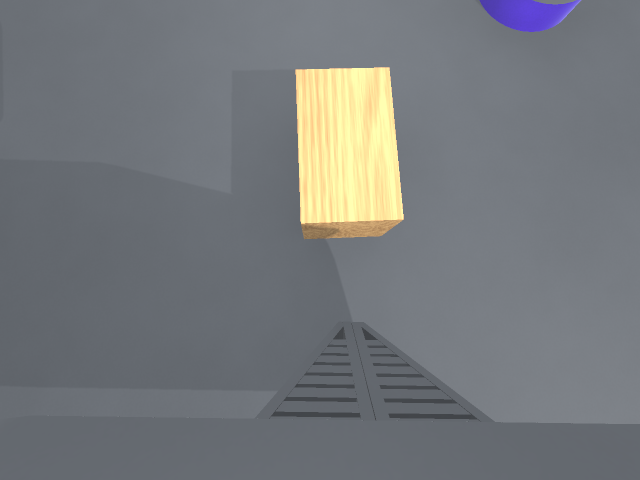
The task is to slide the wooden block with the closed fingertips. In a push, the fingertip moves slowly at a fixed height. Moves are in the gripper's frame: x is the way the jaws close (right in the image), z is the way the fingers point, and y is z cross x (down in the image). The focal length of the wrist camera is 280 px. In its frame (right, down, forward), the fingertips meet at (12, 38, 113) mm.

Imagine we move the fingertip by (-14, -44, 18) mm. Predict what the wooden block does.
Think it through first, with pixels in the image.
The push goes from (350, 333) to (319, 217).
In the image, it goes mostly up.
The center of mass is at (342, 161). Projected to the push's height, it's at (341, 167).
The push's line passes left of the center of mass.
Pushing up, left of the center of mass, turns it clockwise.
Answer: It slides, and turns clockwise by about 10° (seen from above).

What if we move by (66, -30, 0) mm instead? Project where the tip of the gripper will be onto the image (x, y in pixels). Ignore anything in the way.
(524, 265)
